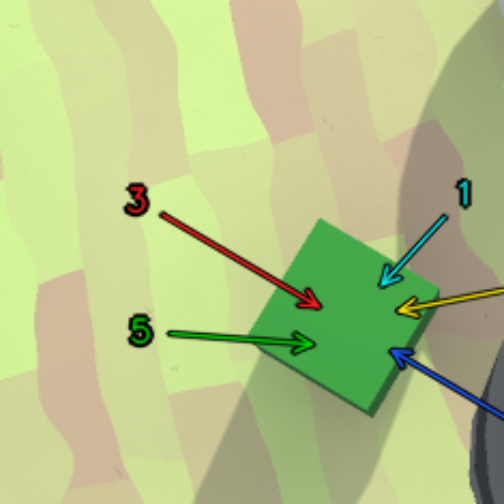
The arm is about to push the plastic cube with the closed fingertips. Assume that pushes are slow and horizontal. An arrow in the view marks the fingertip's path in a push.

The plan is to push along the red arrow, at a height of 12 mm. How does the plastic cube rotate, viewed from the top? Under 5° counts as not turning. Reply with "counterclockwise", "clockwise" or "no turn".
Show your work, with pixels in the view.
The push goes from [162, 214] to [318, 306].
In the view, it goes mostly right.
The center of mass is at [346, 321].
The push's line passes through the center of mass.
Pushing right, through the center of mass, slides it with almost no turn.
Answer: no turn
